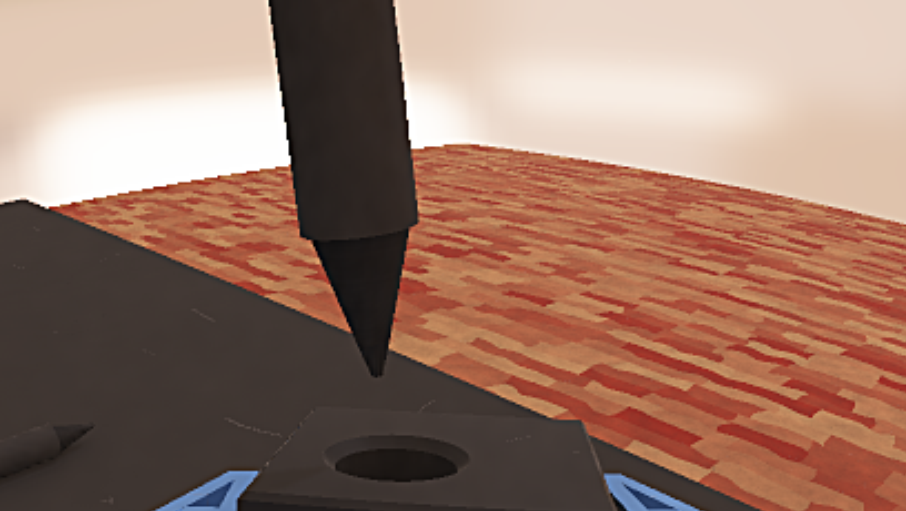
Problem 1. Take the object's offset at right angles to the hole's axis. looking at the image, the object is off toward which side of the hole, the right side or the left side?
the left side

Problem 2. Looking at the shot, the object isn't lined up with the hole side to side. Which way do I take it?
Right

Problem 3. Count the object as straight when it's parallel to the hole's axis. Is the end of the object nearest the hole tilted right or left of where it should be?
right

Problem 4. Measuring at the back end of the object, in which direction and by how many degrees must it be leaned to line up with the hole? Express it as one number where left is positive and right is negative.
-7°

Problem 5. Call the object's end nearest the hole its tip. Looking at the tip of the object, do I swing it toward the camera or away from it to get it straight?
Toward

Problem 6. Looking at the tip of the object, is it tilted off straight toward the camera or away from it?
Away

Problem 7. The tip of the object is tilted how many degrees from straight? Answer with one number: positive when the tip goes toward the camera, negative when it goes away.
-8°
